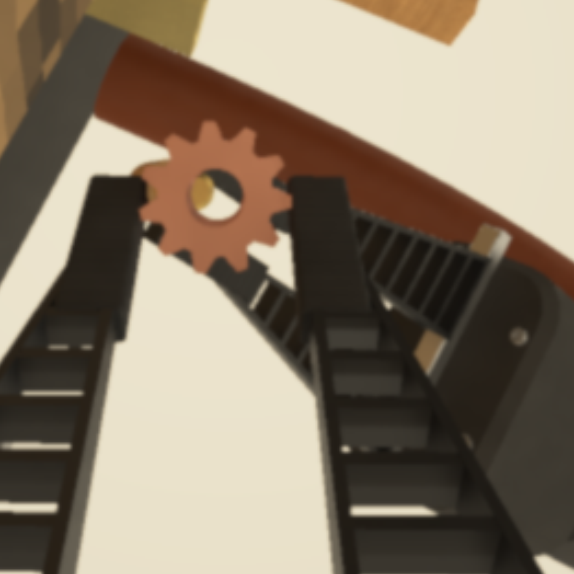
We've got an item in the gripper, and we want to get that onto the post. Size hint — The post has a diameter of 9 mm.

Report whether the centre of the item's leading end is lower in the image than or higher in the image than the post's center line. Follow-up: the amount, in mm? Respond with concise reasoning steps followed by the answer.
Leading end at [217, 193], post at [195, 191]
Gap along the axis ≈ 27.5 mm
Pushed straight on, it lands at [195, 191]
Its miss has a component of 0.0 px toward the top of the picture
Scale that way ≈ 4.53 px/mm
Offset = 0.0 / 4.53 = 0.0 mm
Answer: 0.0 mm

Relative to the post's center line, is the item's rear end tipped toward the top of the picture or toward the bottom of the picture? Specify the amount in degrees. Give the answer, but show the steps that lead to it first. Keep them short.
Leading end at [217, 193]
10 mm back along its center line: [216, 195]
If it were straight, that would be at [227, 194]
The difference has a component of 1.3 px toward the bottom of the picture
At about 5.71 px/mm, that's 1.3 / 5.71 = 0.2 mm
Its rear end leans asin(0.2 / 10) = 1° that way, so its leading end points toward the top of the picture
Answer: 1° down

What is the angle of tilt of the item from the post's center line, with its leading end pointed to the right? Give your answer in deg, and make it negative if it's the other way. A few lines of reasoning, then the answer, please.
Leading end at [217, 193]
10 mm back along its center line: [216, 195]
If it were straight, that would be at [227, 194]
The difference has a component of 11.2 px to the left
At about 5.57 px/mm, that's 11.2 / 5.57 = 2.0 mm
Its rear end leans asin(2.0 / 10) = 12° that way, so its leading end points to the right
Answer: 12

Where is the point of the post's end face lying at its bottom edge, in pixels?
[195, 205]

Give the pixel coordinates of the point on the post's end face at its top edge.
[195, 176]

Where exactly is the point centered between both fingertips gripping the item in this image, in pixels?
[217, 190]

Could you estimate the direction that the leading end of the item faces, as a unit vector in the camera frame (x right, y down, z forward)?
[0.01, 0.09, 1.00]

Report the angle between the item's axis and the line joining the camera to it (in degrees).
3
